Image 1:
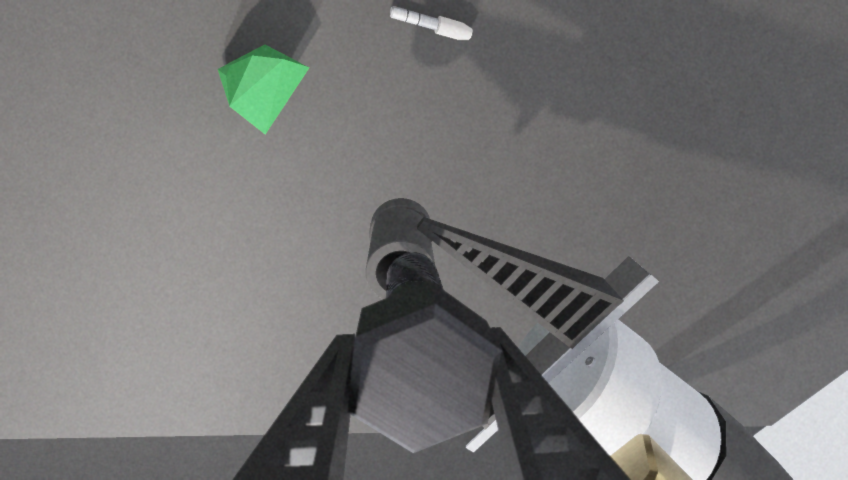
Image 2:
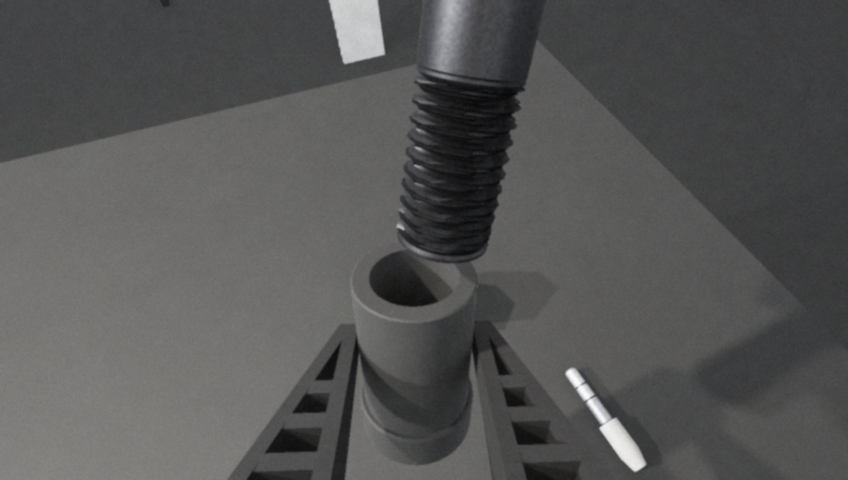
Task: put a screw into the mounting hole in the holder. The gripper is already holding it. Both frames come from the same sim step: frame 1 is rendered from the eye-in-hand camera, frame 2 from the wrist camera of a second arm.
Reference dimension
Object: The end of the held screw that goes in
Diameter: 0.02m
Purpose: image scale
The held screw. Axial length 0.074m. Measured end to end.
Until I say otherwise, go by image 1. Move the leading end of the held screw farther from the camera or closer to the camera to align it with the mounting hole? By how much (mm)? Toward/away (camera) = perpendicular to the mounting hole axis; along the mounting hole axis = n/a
farther, 4.0 mm
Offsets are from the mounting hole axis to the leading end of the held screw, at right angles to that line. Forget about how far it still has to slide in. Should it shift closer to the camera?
No
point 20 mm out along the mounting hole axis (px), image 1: (400,298)
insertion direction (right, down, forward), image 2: [0.01, 0.82, 0.57]
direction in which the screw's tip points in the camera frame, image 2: [-0.13, 0.87, 0.48]
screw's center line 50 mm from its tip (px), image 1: (418,335)
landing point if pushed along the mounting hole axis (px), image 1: (412,264)
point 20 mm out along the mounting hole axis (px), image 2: (412,198)
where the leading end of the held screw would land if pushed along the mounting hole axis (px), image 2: (440,278)
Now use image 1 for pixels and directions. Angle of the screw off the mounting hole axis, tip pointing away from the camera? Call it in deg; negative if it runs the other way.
10
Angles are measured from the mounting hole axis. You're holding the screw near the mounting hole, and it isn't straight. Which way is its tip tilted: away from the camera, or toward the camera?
away
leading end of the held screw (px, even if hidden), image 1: (412,276)
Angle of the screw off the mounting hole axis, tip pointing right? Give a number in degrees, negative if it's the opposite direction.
-1
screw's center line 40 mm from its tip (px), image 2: (478,32)
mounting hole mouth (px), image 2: (414,275)
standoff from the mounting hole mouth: 10.4 mm
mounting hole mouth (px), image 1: (400,273)
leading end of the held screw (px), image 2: (441,240)
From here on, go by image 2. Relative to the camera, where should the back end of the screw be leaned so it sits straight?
Toward the camera
